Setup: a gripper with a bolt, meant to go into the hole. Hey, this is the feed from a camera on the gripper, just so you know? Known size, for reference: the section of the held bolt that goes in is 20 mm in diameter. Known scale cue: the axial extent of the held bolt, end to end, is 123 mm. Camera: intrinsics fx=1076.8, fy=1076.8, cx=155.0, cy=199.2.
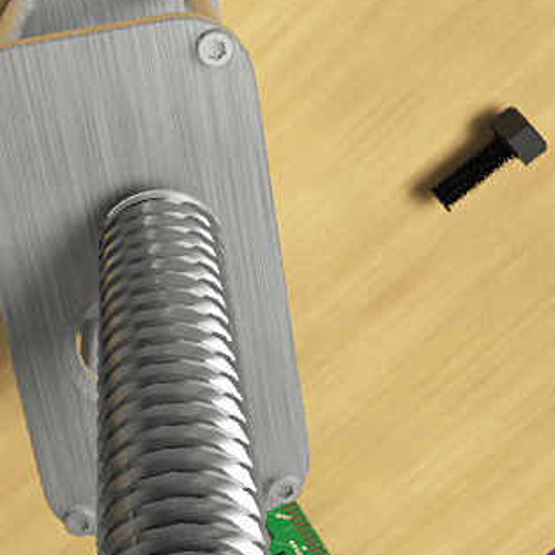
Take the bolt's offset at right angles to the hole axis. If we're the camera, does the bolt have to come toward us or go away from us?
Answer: away from us
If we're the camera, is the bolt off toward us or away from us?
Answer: toward us
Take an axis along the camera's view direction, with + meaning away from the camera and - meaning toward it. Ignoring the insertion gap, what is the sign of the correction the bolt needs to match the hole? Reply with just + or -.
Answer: +
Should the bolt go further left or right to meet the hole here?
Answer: left
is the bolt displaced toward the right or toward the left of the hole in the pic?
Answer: toward the right
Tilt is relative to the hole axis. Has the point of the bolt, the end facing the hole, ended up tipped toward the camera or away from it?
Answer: Toward the camera
